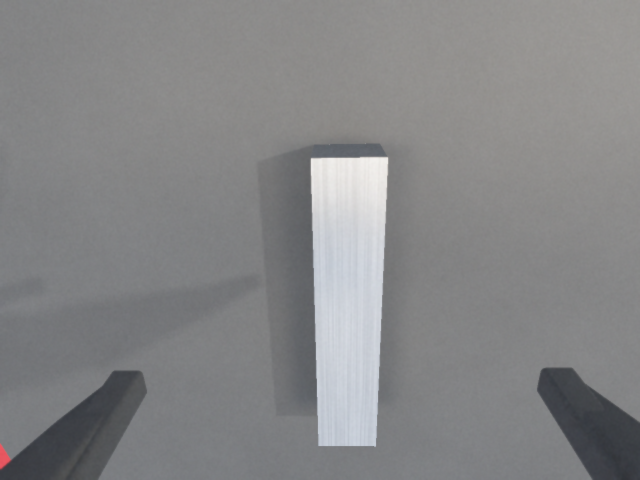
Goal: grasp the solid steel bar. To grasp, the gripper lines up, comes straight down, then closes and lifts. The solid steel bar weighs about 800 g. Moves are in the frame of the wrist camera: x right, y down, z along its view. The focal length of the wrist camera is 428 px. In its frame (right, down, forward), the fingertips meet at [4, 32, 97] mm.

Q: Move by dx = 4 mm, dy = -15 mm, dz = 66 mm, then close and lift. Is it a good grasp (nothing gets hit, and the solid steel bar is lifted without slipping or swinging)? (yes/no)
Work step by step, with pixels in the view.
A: Open fingertips: [225, 285] and [459, 282]
Their height above the table: 33 mm
Way in: clear.
Between the pads: nothing. They close 5 mm short of it.
Answer: no

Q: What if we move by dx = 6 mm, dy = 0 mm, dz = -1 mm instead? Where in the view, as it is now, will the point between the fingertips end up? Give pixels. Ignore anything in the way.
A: [366, 382]

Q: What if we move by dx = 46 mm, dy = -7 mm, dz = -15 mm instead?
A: [579, 370]
